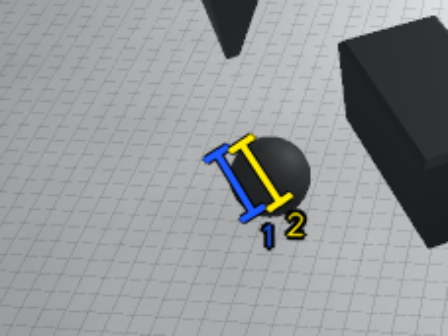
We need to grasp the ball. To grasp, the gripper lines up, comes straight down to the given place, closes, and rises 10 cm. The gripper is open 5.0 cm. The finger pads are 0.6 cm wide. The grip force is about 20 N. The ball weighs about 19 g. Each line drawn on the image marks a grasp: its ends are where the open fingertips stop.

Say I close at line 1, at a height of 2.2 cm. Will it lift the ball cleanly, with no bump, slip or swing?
No
